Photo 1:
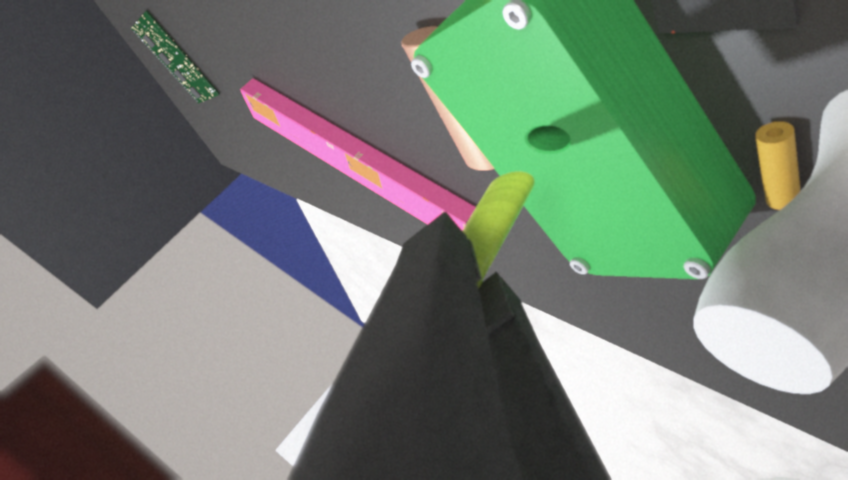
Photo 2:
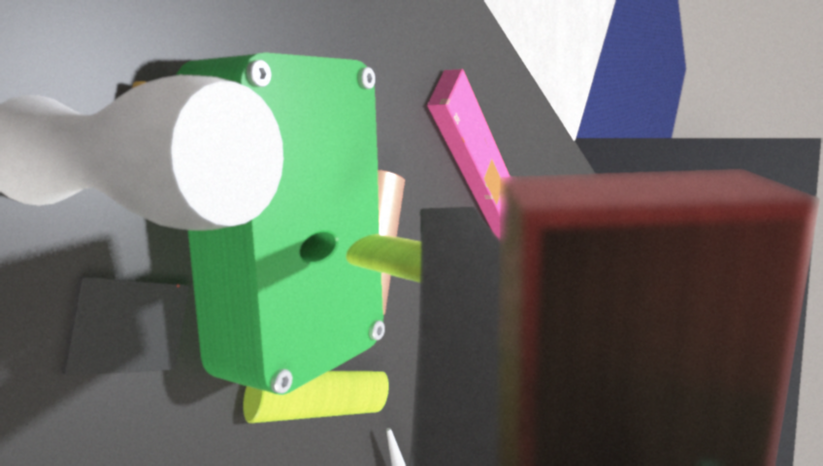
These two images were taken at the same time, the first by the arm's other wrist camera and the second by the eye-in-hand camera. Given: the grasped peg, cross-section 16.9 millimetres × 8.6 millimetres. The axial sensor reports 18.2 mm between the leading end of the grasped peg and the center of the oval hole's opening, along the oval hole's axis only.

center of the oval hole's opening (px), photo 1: [546, 139]
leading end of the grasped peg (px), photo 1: [511, 186]
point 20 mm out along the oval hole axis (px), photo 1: [506, 188]
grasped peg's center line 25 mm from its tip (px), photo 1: [474, 249]
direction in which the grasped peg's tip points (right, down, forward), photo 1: [0.44, -0.68, 0.58]
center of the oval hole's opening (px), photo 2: [319, 247]
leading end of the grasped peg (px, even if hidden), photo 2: [368, 249]
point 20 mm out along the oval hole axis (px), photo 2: [373, 253]
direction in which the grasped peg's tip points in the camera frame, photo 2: [-0.65, -0.12, 0.75]
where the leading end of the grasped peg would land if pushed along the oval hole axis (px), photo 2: [320, 244]
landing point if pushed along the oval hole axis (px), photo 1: [547, 142]

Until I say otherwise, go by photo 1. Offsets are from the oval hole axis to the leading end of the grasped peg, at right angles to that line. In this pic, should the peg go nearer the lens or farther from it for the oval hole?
Nearer

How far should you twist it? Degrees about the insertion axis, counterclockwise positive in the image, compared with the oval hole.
-4.6

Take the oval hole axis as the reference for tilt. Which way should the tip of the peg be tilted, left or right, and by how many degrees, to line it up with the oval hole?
Right, 7.3 degrees

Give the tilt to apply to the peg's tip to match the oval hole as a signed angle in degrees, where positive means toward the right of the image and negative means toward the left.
+7.3°

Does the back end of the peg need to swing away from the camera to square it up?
Yes

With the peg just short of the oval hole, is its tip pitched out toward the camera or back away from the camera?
Back away from the camera

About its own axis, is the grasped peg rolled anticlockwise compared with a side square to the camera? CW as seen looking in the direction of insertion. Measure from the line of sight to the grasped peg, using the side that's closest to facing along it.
no
